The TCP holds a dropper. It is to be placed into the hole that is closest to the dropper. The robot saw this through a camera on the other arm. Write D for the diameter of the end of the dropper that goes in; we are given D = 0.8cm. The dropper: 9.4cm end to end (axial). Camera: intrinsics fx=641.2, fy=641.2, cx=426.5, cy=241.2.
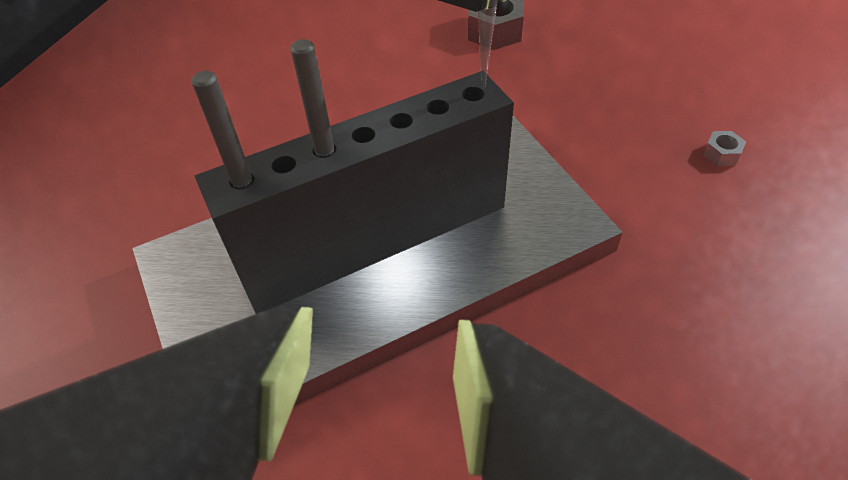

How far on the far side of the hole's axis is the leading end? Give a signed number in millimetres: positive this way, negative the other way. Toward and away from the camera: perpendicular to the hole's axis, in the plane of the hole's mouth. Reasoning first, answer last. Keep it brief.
Leading end at (483, 87), hole at (473, 93)
Gap along the axis ≈ 2.1 mm
Pushed straight in, it lands at (483, 91)
Its miss has a component of 2.8 px further from the camera
Scale that way ≈ 1.41 px/mm
Offset = 2.8 / 1.41 = 2.0 mm
Answer: 2.0
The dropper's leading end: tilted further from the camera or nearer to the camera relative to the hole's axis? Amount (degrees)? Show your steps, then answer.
Leading end at (483, 87)
30 mm back along its center line: (485, 29)
If it were straight, that would be at (485, 29)
The difference has a component of 0.0 px further from the camera
At about 1.4 px/mm, that's 0.0 / 1.4 = 0.0 mm
Its rear end leans asin(0.0 / 30) = 0° that way
Answer: 0 degrees
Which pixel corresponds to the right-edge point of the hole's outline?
(484, 94)
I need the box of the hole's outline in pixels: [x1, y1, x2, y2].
[462, 86, 484, 101]
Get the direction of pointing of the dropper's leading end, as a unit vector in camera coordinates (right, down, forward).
[0.03, 0.62, 0.79]
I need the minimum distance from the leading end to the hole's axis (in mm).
4.9 mm
